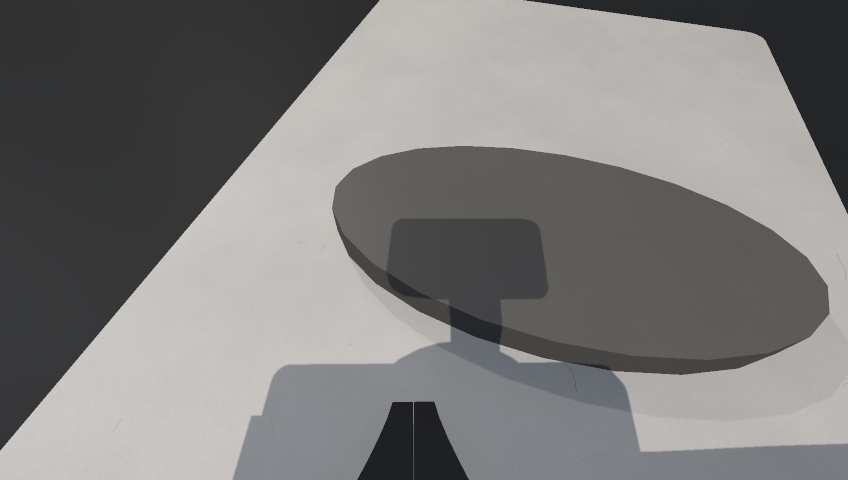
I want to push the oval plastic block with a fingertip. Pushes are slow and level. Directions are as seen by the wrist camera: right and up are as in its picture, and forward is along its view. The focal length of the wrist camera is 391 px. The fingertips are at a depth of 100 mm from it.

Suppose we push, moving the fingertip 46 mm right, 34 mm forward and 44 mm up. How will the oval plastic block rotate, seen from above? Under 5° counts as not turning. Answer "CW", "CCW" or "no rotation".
no rotation

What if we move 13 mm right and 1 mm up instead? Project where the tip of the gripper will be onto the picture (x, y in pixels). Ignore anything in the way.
[466, 421]

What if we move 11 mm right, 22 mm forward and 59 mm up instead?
[450, 202]
